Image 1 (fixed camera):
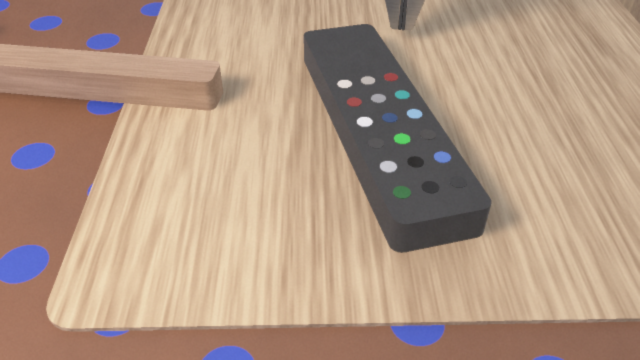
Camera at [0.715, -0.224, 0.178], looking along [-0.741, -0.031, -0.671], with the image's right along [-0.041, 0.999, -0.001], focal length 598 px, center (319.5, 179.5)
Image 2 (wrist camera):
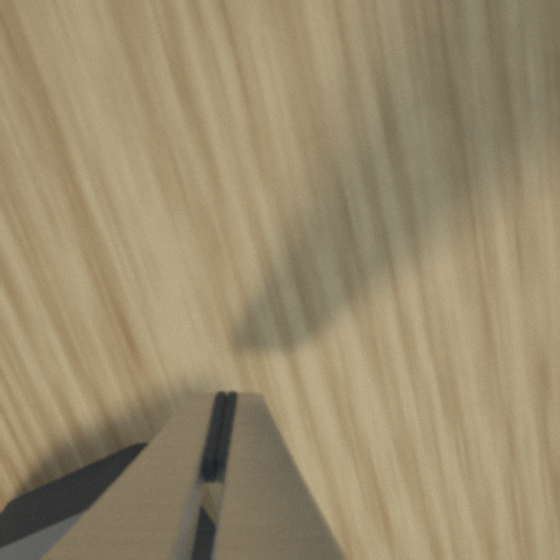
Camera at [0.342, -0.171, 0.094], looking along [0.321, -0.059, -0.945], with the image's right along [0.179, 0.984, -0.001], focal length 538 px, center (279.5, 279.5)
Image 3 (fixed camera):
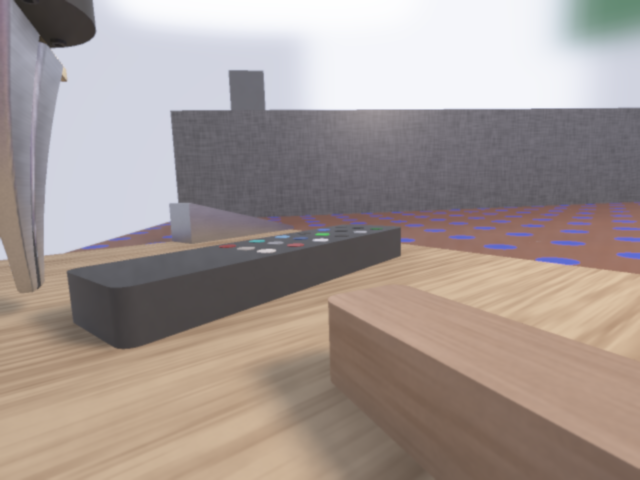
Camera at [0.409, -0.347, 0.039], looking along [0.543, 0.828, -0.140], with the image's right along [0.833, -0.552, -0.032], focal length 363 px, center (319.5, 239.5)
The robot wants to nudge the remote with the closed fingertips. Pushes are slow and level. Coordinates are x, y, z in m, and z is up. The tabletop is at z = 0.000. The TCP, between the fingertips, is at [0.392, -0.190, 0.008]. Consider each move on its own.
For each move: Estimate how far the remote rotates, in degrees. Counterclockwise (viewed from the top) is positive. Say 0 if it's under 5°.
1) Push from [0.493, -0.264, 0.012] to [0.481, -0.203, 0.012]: 0
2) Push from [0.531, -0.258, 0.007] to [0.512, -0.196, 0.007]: 18
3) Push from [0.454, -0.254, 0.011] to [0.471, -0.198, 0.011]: -24
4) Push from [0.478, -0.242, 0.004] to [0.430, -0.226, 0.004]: -15
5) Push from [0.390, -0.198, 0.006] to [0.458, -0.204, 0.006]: 15
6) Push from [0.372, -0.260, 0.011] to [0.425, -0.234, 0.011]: 0
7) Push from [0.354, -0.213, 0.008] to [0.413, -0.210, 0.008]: 0
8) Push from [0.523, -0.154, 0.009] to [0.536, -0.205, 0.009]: -26
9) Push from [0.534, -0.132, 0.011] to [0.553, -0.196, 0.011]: -21
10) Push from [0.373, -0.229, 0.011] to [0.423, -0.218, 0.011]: 0
